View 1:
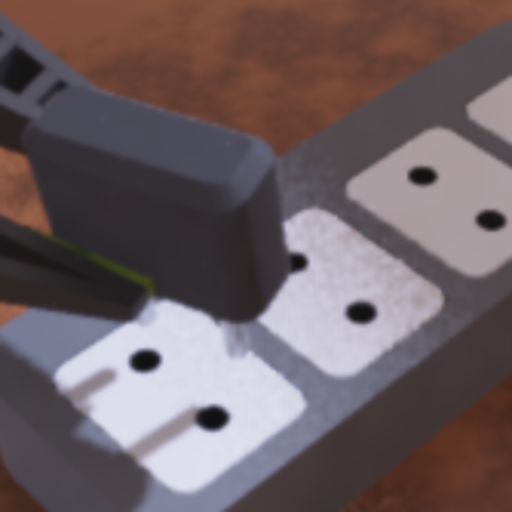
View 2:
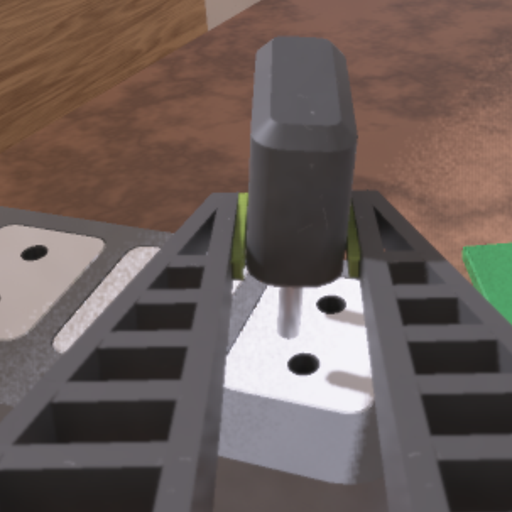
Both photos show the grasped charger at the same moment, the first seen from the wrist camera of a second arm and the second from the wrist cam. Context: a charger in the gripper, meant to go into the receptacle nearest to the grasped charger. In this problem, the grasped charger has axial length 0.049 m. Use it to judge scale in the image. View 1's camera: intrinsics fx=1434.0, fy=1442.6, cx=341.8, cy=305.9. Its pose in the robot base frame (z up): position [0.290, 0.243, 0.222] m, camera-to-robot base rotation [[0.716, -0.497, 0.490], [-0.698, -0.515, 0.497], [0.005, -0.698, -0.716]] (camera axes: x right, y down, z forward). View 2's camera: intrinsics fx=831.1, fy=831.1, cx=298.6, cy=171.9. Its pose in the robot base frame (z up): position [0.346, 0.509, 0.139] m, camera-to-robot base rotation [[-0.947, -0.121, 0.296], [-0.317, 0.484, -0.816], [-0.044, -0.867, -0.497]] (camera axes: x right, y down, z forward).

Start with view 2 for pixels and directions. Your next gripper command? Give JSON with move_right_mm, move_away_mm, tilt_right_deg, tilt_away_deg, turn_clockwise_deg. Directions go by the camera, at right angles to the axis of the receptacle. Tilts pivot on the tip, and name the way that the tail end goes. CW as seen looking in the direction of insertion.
{"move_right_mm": 5.7, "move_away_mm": -0.2, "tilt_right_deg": -6, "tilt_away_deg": 2, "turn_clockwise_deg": 19}
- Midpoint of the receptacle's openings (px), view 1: (178, 389)
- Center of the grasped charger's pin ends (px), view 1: (191, 335)
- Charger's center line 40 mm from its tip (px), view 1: (152, 175)
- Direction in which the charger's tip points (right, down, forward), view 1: [0.07, 0.64, 0.77]
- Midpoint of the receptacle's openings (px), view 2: (318, 332)
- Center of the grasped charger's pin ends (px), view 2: (287, 300)
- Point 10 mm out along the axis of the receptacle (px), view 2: (316, 294)
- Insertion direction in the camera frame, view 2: [0.04, 0.87, 0.50]
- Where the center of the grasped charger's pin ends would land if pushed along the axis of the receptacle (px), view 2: (290, 333)
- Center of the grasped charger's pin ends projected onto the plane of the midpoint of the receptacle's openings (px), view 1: (194, 367)

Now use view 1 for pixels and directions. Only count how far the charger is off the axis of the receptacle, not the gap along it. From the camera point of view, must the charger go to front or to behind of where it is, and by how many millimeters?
To front, 4.6 mm

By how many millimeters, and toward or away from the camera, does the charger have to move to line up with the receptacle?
4.6 mm toward the camera.

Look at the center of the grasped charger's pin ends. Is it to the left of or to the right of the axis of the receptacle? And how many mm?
Right, 3.4 mm
